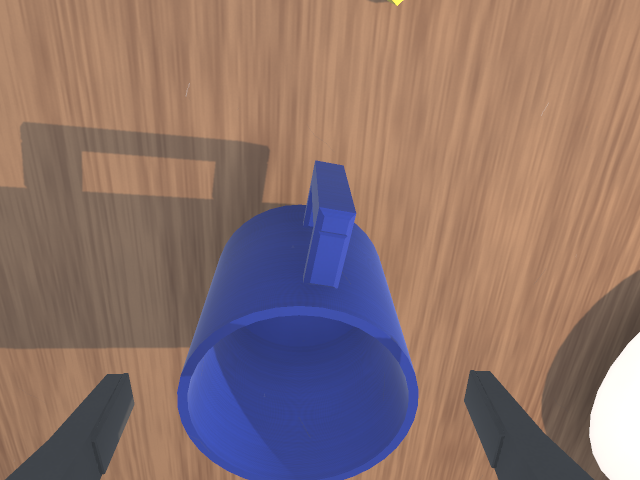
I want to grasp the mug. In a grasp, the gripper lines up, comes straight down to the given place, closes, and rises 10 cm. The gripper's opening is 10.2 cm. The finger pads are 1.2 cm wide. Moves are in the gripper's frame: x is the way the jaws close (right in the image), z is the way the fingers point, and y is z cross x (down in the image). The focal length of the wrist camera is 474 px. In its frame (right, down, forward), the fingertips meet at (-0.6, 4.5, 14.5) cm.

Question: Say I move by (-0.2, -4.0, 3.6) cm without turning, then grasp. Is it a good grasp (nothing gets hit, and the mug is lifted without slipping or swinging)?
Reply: Yes

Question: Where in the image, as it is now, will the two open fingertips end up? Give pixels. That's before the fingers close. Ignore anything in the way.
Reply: (142, 219) and (445, 220)

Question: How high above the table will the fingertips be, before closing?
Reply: 6.2 cm
